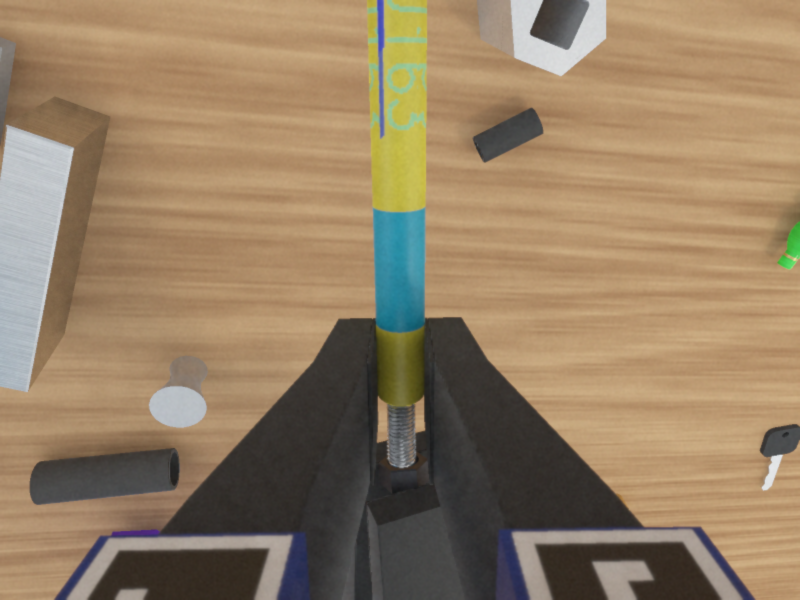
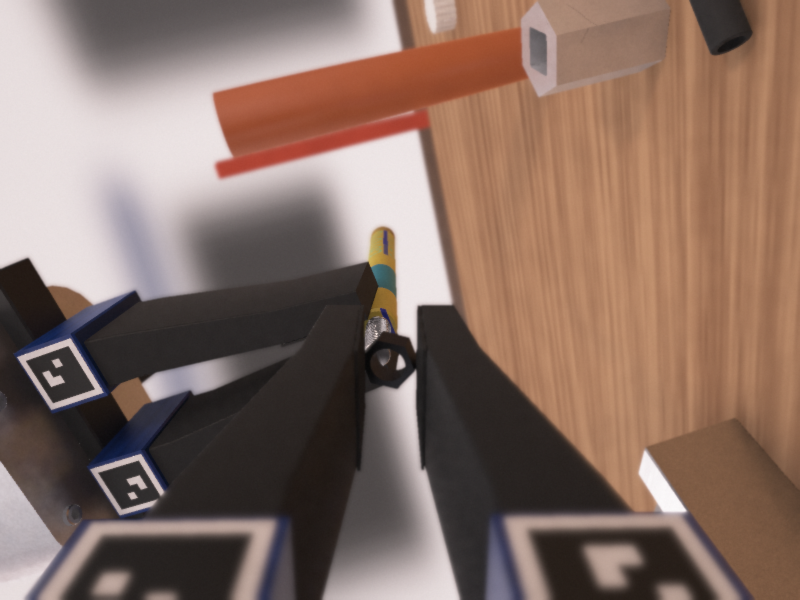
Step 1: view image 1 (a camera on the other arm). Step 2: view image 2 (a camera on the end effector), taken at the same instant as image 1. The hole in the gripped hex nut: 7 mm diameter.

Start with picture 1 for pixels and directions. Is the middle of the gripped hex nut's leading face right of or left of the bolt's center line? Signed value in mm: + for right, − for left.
0.3
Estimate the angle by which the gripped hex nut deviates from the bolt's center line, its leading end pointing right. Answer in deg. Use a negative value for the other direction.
-3.9
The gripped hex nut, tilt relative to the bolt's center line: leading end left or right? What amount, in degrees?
3.9° left
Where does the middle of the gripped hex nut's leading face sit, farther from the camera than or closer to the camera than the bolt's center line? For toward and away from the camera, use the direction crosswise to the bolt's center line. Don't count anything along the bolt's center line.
farther
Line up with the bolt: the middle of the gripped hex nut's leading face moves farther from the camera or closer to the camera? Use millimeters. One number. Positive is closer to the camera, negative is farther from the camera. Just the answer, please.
3.8
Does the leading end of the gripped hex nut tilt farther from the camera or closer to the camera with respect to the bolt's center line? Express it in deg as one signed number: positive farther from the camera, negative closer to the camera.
12.2
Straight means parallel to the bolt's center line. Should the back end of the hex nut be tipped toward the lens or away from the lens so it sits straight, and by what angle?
Away from the lens, 12.2°
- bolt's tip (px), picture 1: (401, 459)
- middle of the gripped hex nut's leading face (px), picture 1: (403, 460)
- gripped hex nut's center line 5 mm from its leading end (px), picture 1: (404, 481)
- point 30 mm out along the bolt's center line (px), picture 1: (402, 565)
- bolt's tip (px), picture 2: (376, 355)
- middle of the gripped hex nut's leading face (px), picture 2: (393, 354)
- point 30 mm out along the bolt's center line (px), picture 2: (372, 433)
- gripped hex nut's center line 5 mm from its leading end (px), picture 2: (387, 365)
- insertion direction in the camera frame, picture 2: [-0.03, -0.31, 0.95]
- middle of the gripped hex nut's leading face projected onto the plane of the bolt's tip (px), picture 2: (393, 347)
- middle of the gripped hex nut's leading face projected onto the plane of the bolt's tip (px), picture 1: (403, 447)
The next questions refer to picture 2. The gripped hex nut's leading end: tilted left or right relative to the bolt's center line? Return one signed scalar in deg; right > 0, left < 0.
12.8
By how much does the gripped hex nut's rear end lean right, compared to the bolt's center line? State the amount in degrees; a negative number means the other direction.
-12.8
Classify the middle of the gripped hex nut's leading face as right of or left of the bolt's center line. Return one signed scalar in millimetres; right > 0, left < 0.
3.4
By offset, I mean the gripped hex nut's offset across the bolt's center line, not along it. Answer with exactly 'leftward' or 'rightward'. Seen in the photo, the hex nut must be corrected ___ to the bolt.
leftward
